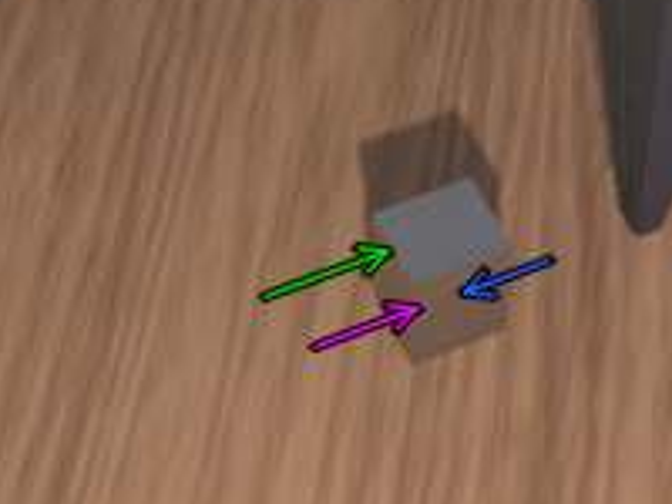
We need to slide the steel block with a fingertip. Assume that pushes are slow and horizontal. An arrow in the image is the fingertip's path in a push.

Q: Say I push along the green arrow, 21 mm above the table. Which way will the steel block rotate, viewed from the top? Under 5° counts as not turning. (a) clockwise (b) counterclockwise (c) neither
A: a
